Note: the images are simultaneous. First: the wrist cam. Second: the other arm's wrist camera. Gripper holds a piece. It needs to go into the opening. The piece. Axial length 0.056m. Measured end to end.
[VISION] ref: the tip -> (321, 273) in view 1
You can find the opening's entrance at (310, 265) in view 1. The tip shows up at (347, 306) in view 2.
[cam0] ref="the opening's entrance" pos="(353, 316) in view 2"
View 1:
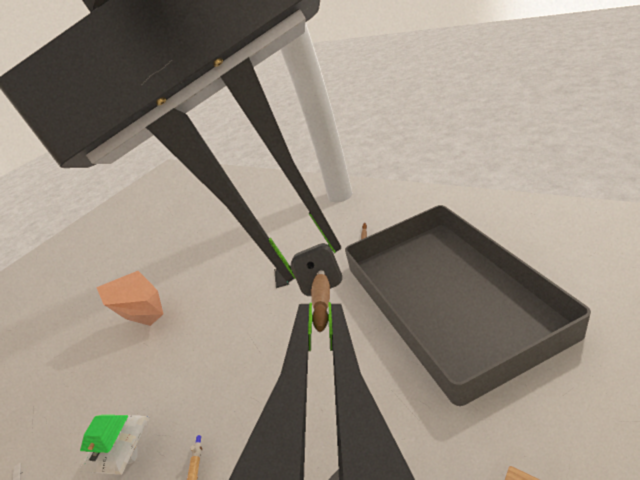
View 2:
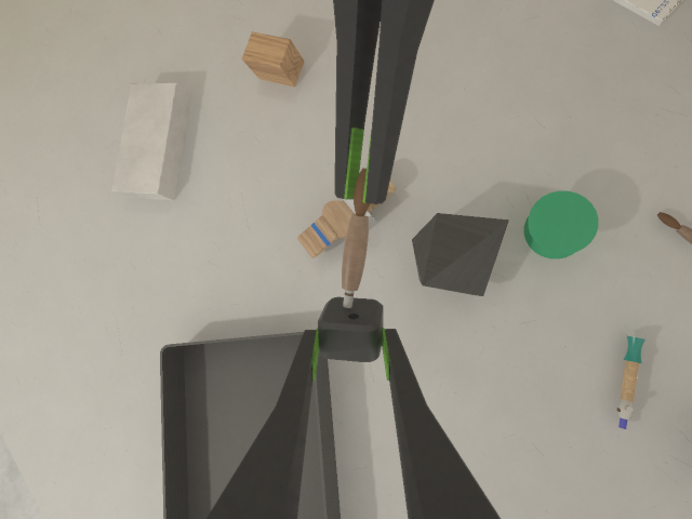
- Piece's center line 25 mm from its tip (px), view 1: (320, 294)
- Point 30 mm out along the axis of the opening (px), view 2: (351, 246)
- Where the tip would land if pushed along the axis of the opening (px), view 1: (321, 273)
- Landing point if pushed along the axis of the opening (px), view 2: (347, 307)
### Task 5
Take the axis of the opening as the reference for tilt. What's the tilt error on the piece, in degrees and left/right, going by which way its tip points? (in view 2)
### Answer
9° left
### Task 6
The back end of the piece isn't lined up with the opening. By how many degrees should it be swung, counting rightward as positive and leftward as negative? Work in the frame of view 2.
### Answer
-9°
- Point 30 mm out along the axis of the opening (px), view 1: (309, 274)
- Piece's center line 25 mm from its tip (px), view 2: (355, 247)
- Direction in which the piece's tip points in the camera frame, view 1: [0.01, -0.34, 0.94]
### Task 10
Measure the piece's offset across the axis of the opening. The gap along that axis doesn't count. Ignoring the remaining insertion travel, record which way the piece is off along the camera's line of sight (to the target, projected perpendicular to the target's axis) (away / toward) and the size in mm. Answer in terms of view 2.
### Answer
Away, 6.9 mm
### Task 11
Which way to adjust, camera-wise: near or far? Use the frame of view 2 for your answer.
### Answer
Near.
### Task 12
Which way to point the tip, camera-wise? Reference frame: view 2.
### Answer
Away from the camera.
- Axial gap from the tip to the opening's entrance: 0.6 mm
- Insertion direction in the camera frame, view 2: [0.03, 0.91, 0.41]
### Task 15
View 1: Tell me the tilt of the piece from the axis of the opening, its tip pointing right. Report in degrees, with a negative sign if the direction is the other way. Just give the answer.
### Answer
1
